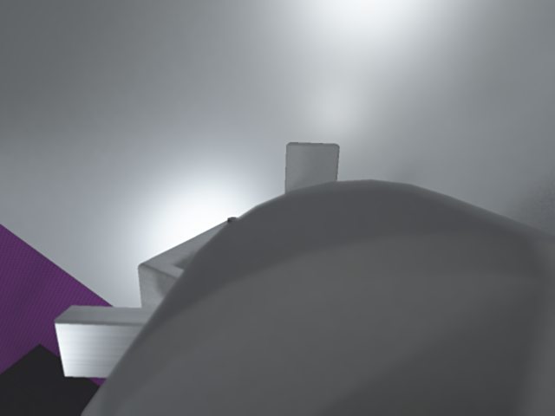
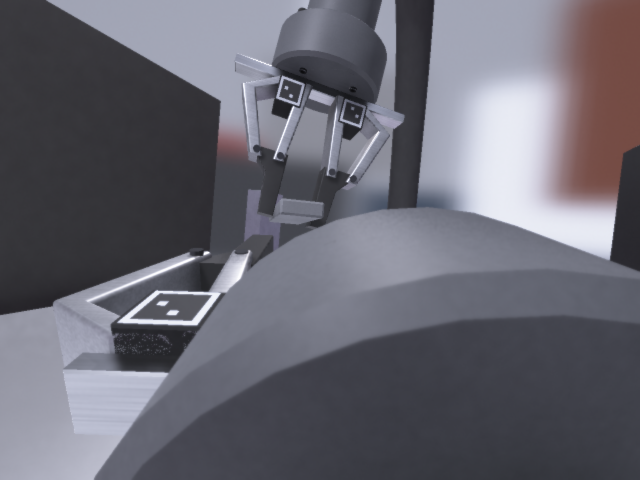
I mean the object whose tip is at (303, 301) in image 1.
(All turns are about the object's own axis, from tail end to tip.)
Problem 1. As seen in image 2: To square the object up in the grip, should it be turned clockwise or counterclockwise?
clockwise

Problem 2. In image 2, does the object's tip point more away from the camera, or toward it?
toward

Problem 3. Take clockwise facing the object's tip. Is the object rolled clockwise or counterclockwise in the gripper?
counterclockwise

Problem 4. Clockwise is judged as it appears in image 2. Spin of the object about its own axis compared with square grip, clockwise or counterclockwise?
counterclockwise
